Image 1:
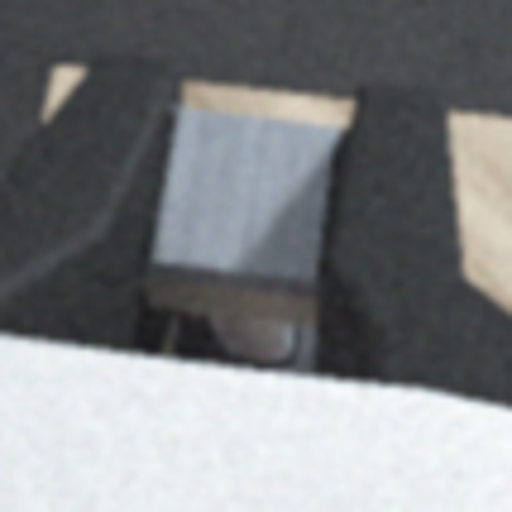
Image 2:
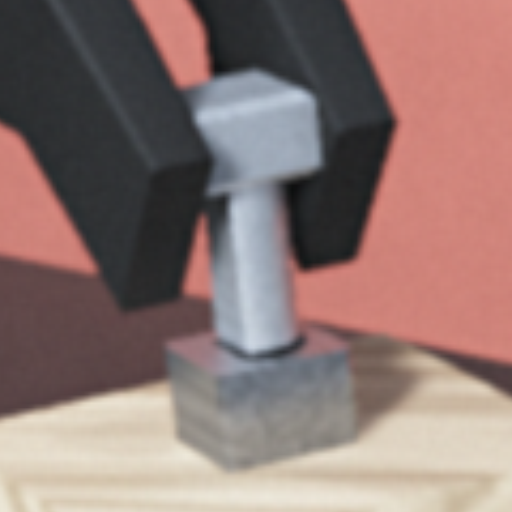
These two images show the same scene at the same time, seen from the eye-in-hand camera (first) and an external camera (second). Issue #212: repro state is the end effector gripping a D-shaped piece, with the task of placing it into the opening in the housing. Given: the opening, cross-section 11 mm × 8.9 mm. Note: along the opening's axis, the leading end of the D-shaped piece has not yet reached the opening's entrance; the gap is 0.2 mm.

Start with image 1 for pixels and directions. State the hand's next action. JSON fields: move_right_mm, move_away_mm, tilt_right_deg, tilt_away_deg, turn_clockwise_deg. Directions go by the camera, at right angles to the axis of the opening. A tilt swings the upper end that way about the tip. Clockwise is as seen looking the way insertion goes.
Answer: {"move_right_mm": 0.1, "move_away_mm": 0.2, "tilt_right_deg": 0, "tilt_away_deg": 0, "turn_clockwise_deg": 0}
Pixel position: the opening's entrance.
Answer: (264, 311)
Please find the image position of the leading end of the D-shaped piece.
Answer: (264, 312)
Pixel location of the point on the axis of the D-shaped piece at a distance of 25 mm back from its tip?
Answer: (246, 208)
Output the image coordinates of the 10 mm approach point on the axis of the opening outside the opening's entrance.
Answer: (258, 274)
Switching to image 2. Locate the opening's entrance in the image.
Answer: (256, 345)
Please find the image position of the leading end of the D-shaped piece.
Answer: (255, 343)
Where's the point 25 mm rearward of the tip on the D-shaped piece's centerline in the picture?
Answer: (230, 114)
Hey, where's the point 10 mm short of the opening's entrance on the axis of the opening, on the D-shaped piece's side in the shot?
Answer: (247, 254)
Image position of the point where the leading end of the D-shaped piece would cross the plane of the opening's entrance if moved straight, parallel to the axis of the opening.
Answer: (256, 344)
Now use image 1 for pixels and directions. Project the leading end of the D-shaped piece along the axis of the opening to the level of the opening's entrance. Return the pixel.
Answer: (264, 313)
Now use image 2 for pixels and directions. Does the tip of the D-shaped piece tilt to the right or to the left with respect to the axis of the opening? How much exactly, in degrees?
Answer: right, 0.2 degrees
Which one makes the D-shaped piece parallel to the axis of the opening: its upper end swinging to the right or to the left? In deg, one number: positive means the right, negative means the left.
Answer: 0.2
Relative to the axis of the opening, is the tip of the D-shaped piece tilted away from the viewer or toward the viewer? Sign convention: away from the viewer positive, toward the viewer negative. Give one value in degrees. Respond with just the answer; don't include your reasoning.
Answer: 0.0
